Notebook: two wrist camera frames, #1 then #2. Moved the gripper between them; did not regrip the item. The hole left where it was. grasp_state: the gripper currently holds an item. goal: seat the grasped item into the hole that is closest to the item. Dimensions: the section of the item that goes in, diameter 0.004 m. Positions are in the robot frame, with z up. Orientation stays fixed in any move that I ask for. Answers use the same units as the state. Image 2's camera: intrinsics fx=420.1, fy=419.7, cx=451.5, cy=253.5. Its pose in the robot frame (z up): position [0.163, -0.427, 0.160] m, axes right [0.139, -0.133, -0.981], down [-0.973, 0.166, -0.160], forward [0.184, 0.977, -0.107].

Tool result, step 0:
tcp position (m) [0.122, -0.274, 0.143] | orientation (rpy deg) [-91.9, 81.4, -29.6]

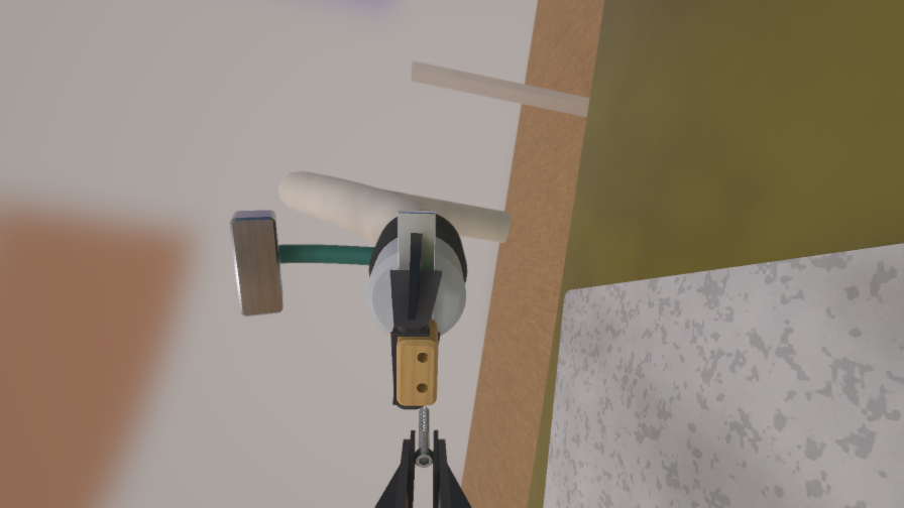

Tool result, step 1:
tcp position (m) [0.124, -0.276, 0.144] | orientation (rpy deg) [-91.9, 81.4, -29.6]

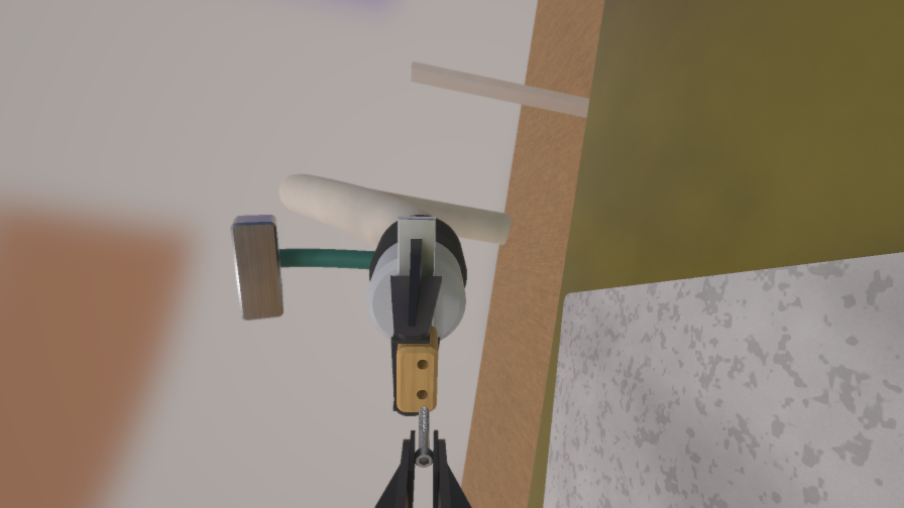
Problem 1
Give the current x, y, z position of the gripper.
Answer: [0.124, -0.276, 0.144]

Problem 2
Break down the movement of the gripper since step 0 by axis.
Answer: [0.002, -0.002, 0.001]
